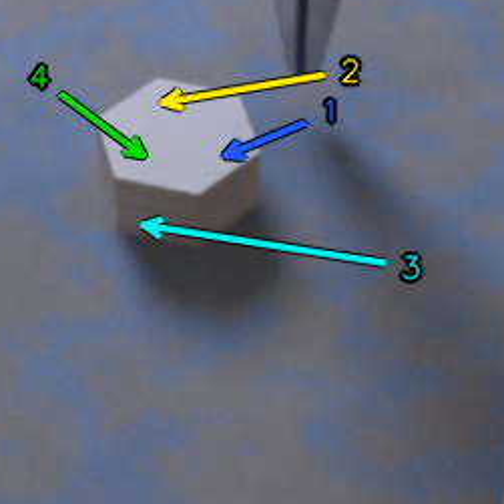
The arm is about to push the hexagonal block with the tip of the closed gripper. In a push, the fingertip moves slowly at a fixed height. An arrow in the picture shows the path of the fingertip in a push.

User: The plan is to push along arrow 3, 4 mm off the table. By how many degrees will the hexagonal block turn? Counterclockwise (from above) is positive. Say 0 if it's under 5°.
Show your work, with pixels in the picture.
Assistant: The push goes from (383, 262) to (143, 225).
In the picture, it goes mostly left.
The center of mass is at (178, 161). Projected to the push's height, it's at (178, 177).
The push's line passes below the center of mass.
Pushing left, below the center of mass, turns it clockwise.
Answer: -38
